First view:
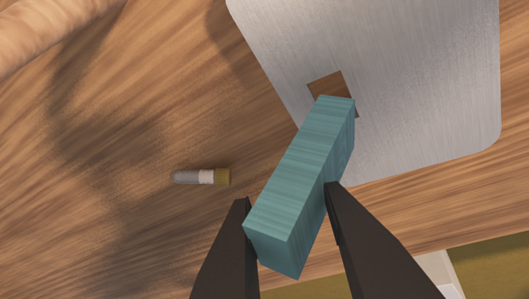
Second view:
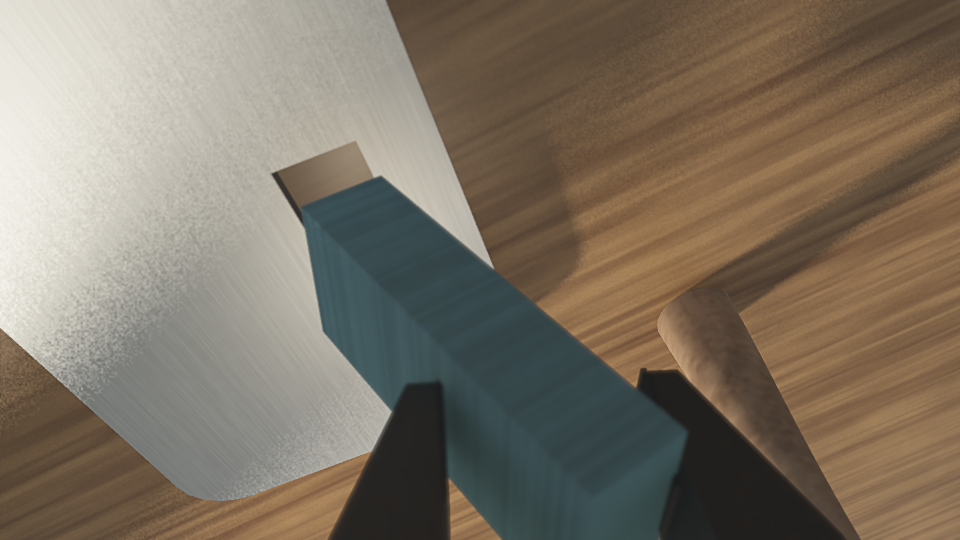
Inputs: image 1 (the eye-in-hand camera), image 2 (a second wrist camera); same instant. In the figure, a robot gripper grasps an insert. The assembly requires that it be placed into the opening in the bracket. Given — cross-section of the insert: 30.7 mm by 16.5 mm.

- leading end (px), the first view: (337, 121)
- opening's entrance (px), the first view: (333, 101)
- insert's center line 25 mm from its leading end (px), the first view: (320, 157)
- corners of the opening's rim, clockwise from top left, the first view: (306, 84), (340, 69), (359, 116), (328, 127)
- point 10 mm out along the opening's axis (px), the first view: (336, 112)
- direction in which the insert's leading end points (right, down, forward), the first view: [0.45, -0.69, 0.57]
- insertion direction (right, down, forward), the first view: [0.05, -0.69, 0.72]
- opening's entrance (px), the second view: (345, 216)
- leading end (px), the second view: (350, 256)
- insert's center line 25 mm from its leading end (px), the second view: (423, 328)
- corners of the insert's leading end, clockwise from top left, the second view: (300, 206), (381, 175), (392, 298), (322, 331)
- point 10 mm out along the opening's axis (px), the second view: (350, 246)
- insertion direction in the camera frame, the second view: [-0.21, -0.65, 0.73]
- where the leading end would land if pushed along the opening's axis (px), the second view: (344, 209)
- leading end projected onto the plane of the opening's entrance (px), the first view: (334, 104)
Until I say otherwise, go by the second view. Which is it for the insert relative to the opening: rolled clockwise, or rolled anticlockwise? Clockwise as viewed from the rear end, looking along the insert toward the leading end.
clockwise
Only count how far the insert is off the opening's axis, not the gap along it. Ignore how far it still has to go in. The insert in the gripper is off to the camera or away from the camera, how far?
To the camera, 1.8 mm.
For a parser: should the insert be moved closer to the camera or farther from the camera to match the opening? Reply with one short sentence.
It should be moved farther from the camera.
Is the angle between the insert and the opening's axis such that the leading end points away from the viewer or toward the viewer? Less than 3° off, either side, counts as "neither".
neither
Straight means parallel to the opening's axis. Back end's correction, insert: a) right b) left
b
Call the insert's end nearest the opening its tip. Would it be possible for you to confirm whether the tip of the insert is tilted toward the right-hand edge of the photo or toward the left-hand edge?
It is tilted toward the left-hand edge.
